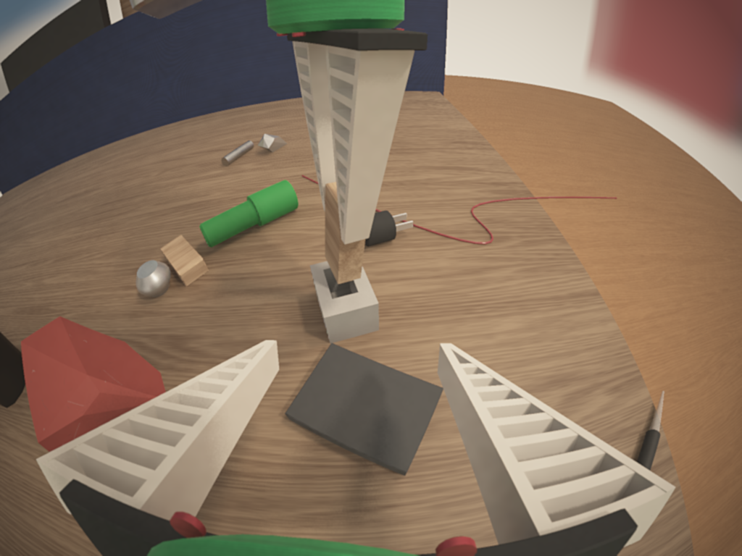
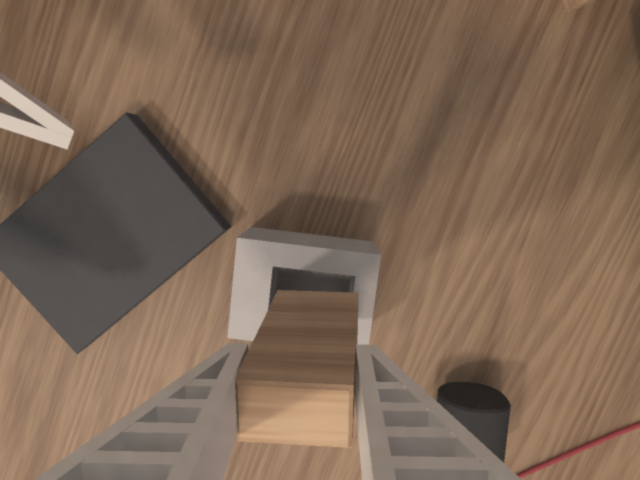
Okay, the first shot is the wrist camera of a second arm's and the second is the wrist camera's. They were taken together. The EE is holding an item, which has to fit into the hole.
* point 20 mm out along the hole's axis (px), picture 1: (336, 258)
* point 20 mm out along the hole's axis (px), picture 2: (308, 313)

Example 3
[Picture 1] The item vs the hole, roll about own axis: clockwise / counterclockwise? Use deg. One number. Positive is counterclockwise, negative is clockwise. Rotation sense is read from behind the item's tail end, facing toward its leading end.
6.2

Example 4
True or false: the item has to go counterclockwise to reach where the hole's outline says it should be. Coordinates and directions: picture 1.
False.

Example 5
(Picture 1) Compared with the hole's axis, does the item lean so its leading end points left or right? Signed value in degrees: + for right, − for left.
-7.0

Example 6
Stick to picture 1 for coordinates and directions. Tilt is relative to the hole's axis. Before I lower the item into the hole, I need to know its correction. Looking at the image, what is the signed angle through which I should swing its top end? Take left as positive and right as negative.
7.0°
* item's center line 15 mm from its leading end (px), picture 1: (343, 251)

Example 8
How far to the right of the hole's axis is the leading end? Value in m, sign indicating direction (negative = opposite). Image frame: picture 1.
0.003

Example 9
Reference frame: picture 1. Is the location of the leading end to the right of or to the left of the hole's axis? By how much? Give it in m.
0.003 m right
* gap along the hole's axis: 0.008 m
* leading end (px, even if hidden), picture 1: (342, 268)

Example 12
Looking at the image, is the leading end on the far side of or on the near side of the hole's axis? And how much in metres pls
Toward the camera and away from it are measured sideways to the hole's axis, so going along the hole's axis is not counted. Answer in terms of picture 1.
0.003 m to the far side
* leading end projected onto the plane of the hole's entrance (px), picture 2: (318, 306)
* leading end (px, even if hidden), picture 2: (318, 312)
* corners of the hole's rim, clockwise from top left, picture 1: (323, 269), (347, 263), (358, 292), (332, 299)
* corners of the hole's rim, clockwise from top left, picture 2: (272, 266), (355, 276), (349, 326), (267, 316)
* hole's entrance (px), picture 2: (311, 296)
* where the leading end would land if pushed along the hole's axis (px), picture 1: (343, 276)
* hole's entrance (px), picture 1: (340, 280)
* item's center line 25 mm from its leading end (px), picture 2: (309, 347)
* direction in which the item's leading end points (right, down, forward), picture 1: [-0.09, 0.66, 0.74]
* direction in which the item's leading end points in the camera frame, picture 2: [0.09, -0.25, 0.96]
